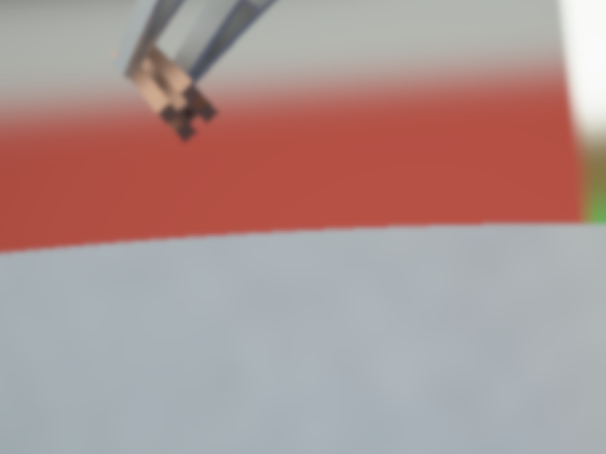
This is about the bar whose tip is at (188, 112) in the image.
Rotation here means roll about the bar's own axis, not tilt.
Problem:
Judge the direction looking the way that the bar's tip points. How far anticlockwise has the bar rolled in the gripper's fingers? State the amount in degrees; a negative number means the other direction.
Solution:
18.4
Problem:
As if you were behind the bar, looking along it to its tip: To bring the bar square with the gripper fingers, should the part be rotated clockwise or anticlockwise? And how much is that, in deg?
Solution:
clockwise, 18.4 degrees
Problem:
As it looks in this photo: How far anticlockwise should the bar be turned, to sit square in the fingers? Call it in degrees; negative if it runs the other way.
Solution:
18.4
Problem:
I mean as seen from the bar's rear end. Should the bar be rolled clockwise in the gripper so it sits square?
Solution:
yes
